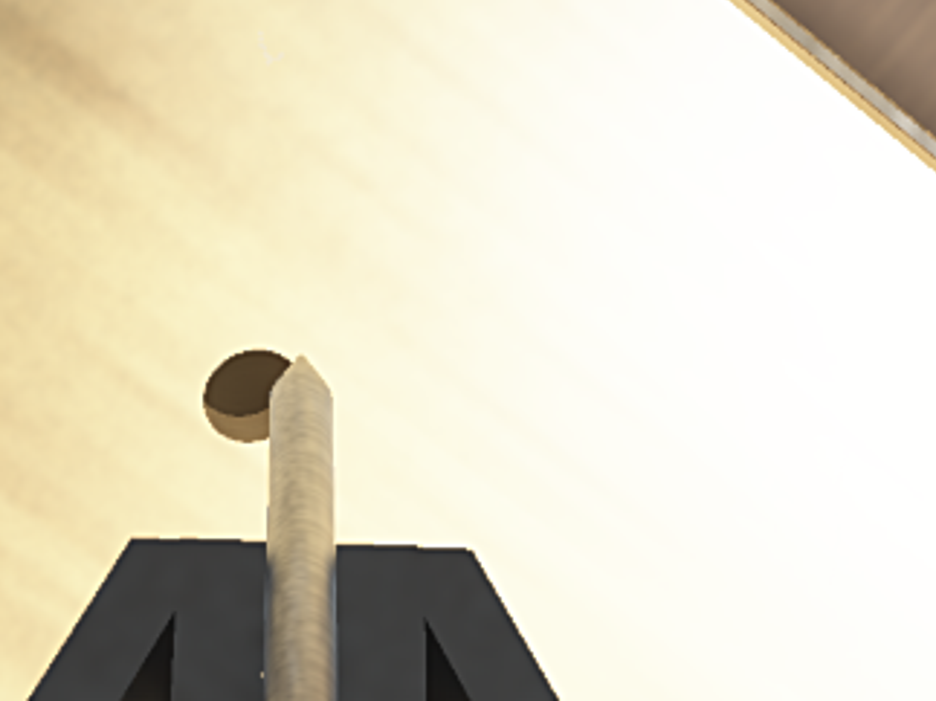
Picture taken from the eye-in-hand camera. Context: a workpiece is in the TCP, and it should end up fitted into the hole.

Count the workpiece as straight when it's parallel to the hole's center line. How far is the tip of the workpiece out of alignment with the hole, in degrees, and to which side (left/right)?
9.7 degrees, right

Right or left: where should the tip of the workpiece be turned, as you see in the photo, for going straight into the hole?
left

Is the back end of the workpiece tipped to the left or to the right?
left

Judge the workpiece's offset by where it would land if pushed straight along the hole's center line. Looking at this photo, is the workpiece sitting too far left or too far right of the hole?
It's sitting too far right.

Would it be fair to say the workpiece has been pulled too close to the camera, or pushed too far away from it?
pulled

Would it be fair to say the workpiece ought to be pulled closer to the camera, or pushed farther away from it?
pushed

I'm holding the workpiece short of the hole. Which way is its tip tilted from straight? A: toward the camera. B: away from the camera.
B
